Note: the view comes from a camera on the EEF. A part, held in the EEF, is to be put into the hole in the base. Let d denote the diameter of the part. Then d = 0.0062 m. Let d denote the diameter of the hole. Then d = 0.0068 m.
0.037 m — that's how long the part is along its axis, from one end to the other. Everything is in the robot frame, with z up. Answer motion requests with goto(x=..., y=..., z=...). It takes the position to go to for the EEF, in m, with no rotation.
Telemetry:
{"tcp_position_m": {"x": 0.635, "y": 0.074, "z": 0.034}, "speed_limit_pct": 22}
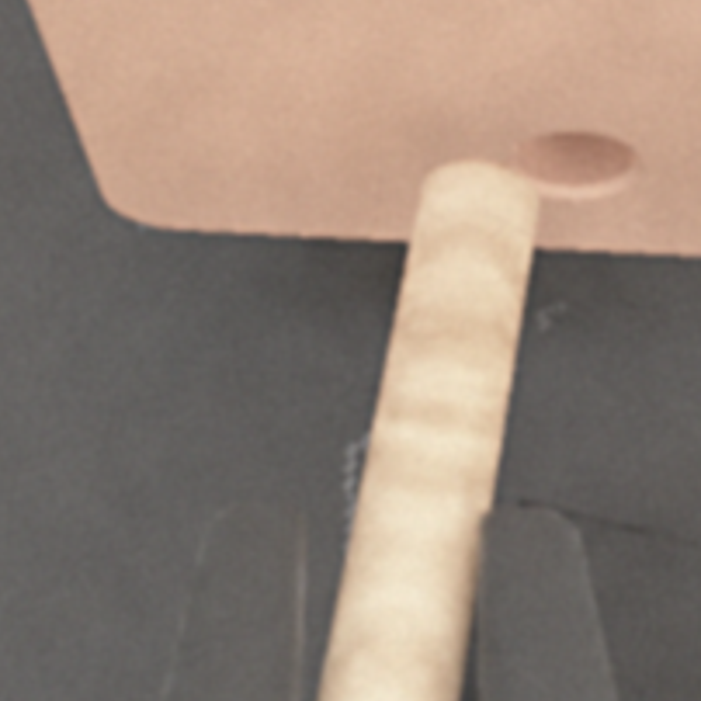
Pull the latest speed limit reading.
22%
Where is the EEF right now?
{"x": 0.635, "y": 0.074, "z": 0.034}
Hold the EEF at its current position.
goto(x=0.635, y=0.074, z=0.034)
